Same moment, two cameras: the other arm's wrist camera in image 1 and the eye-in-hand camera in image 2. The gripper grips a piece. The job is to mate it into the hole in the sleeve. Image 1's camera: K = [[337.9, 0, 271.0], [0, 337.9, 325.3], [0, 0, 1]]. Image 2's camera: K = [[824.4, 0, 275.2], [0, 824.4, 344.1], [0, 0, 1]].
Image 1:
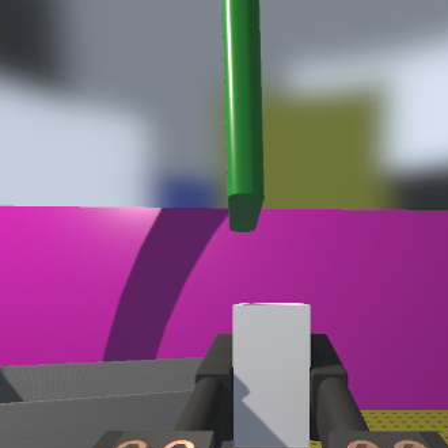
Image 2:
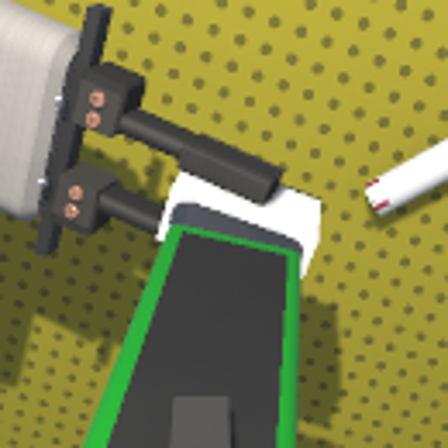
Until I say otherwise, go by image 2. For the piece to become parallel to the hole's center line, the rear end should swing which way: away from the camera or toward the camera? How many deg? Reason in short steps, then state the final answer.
If it were straight, the piece would be seen about 26° from end-on
It's seen about 24° from end-on
Its rear end leans 26 - 24 = 2° toward the camera, so its leading end points away from the camera
Answer: 2° away
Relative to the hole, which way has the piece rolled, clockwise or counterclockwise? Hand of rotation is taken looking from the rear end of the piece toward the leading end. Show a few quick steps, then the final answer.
Across its leading end, its midline runs from (166,236) to (299,266)
Matched to the hole, that would run from (168,229) to (296,273)
So it's rolled about 7° counterclockwise
Answer: counterclockwise
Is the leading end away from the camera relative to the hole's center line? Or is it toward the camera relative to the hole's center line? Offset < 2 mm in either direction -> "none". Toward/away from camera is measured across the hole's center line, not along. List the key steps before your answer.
Image 2: leading end at (233,251), hole at (236,240)
Image 1: leading end at (244,217), hole at (271,303)
Let g be the gap along the axis, d the offset away from image 2's camera, and s the offset to the right in image 2
s ≈ 0.1 mm
In image 2 it looks 3.9 mm out along the axis: 0.42 g + 0.91 d = 3.9
In image 1 it looks 29.6 mm out along the axis: 1.0 g + 0.01 s = 29.6
Solving: g = 29.6 mm, d = -9.4 mm
Answer: toward
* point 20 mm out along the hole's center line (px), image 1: (271,245)
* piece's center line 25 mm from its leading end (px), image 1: (242,142)
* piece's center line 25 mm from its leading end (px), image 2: (226,285)
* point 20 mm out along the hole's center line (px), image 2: (229,263)
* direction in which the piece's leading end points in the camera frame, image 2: [0.04, -0.50, 0.86]
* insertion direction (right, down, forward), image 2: [0.08, -0.51, 0.85]
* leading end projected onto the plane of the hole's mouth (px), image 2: (243,217)
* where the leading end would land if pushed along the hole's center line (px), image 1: (244,303)
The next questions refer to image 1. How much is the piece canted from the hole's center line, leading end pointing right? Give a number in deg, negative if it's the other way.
+1
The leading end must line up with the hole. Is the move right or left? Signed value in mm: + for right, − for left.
+9.4
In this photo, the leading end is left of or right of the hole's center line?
left
